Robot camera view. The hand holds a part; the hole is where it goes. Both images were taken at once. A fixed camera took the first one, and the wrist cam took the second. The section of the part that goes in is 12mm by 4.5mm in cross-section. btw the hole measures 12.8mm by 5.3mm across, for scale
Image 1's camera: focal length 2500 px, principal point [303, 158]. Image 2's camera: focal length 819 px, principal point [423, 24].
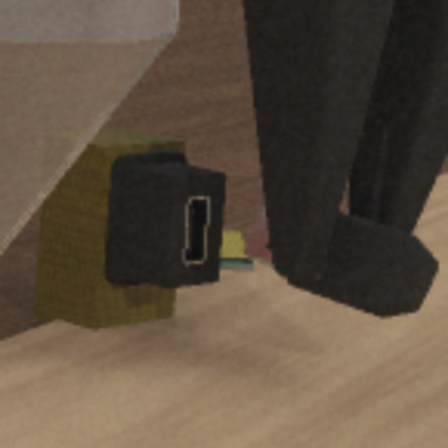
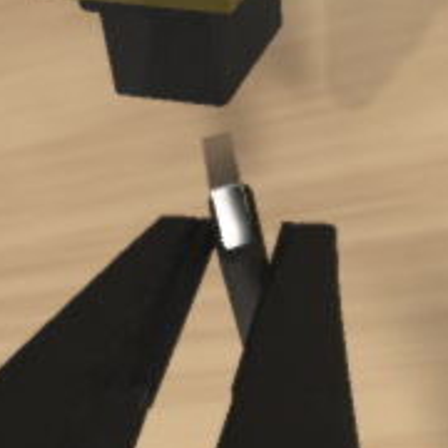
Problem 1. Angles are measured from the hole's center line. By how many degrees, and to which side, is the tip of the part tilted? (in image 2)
5° to the left

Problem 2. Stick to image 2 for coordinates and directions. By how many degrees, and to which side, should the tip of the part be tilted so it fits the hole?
5° to the right

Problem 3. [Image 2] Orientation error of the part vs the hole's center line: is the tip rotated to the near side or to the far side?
Near side

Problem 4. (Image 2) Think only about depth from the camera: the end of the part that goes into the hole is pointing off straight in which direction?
Toward the camera

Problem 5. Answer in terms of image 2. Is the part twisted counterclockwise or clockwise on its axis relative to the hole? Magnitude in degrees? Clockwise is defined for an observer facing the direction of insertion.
Clockwise, 29 degrees

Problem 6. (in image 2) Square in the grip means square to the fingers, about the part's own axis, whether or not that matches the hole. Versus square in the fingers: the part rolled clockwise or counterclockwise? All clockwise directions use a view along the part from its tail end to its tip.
Clockwise

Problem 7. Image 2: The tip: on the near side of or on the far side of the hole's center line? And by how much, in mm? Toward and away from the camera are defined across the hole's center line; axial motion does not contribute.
Near side, 3.2 mm
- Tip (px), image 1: [260, 229]
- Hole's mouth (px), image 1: [196, 230]
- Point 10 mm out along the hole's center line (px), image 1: [232, 239]
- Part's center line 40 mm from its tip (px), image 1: [421, 284]
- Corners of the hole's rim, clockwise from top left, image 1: [189, 200], [207, 198], [203, 260], [185, 262]
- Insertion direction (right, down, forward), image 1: [-0.74, -0.15, 0.65]
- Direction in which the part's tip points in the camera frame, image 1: [-0.76, -0.24, 0.61]
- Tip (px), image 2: [220, 159]
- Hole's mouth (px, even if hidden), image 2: [205, 55]
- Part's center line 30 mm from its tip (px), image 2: [253, 294]
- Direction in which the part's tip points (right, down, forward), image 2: [-0.05, -0.83, -0.55]
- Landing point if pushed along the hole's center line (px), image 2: [207, 66]
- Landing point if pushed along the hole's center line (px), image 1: [202, 216]
